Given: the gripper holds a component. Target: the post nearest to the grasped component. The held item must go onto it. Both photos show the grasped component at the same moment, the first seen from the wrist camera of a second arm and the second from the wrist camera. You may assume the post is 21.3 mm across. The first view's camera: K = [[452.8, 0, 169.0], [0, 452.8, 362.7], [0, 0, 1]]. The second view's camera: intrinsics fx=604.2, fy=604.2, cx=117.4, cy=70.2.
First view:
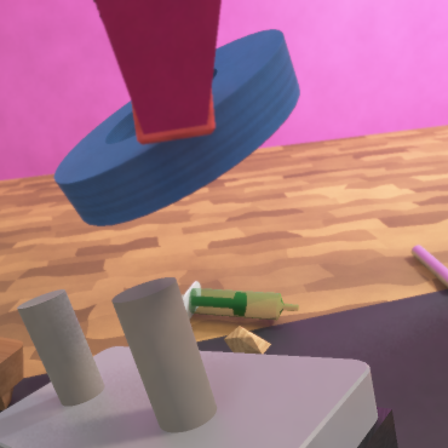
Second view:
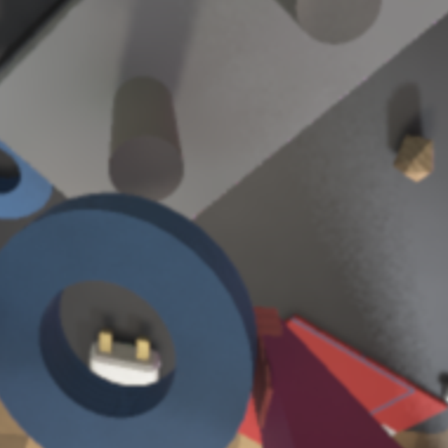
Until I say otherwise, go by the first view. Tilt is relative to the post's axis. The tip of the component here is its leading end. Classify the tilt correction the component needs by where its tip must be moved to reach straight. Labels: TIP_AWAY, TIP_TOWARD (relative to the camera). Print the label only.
TIP_TOWARD
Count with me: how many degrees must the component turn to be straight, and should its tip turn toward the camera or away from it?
17 degrees, toward the camera.
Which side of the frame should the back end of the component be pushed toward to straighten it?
Right
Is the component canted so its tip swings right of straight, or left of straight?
Right
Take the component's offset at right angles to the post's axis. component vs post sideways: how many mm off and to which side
22.3 mm, right
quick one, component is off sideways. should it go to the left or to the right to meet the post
to the left
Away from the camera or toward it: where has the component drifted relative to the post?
Toward it
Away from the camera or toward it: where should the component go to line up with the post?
Away from it
